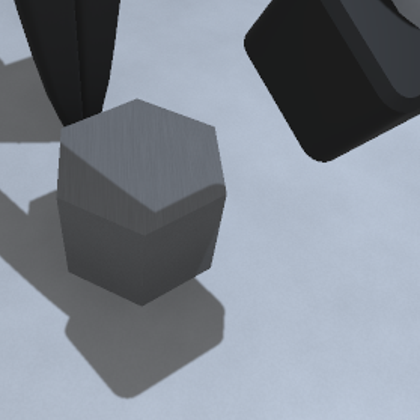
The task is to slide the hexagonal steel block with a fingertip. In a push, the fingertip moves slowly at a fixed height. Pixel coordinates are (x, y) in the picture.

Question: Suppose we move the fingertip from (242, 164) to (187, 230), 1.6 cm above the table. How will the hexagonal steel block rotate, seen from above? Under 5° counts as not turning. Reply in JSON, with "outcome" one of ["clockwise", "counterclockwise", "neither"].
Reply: {"outcome": "clockwise"}
